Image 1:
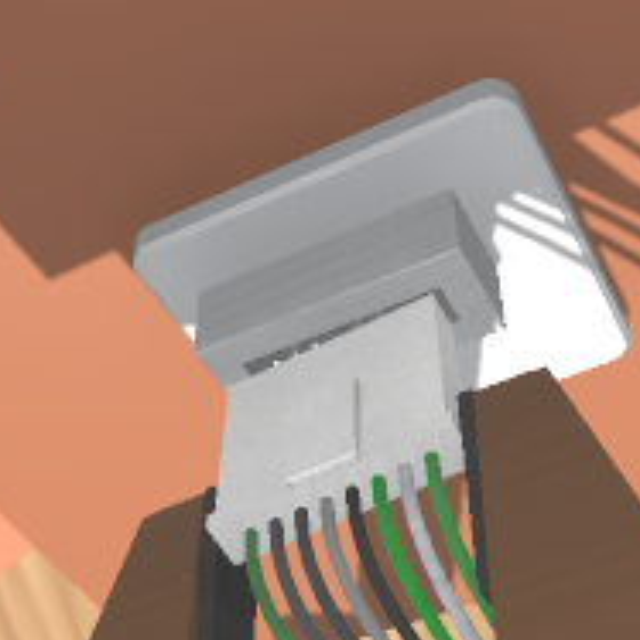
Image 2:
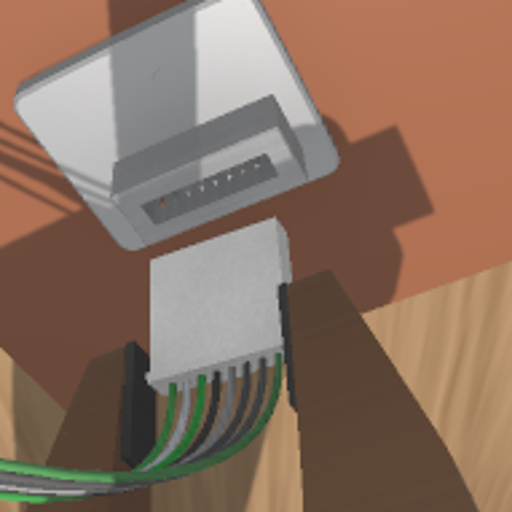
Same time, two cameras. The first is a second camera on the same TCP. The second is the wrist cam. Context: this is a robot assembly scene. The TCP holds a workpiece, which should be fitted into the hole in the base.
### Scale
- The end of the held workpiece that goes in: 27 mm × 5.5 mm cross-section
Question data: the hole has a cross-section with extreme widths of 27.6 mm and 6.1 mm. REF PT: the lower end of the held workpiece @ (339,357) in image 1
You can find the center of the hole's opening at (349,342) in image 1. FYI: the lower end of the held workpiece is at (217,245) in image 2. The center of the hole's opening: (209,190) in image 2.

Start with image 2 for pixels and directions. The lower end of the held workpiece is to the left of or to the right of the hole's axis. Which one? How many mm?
right, 1.2 mm
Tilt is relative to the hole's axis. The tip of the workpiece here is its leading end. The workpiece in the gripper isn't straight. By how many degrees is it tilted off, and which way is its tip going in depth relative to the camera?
12°, tip toward the camera
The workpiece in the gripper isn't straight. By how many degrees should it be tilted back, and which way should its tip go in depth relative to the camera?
12°, tip away from the camera
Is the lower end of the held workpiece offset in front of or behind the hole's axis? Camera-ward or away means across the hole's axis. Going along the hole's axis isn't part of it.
behind
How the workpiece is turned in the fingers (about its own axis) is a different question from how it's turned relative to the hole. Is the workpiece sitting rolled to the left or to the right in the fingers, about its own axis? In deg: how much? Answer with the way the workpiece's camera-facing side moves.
0 degrees
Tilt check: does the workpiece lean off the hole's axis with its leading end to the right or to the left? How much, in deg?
left, 1 degree
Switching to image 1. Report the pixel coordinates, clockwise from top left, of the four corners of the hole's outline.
(241,364), (440,286), (460,320), (264,394)
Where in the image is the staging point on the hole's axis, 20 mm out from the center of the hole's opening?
(353,459)
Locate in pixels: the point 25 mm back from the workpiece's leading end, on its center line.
(339,483)
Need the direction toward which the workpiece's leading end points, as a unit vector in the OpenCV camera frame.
[0.02, -0.58, 0.81]
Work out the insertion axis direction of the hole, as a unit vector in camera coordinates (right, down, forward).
[0.00, -0.73, 0.68]
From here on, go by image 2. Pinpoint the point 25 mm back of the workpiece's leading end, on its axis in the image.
(223,359)
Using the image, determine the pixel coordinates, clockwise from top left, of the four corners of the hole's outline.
(140,205), (266,152), (279,175), (155,225)
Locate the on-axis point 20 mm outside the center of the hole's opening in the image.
(211,259)
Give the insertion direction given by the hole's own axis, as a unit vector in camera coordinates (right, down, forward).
[0.00, -0.73, 0.68]
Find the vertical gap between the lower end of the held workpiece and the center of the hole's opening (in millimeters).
9.2 mm
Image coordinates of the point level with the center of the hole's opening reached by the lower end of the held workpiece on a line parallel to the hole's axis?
(216,214)
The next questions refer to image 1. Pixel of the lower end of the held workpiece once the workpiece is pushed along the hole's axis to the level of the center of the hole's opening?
(337,305)
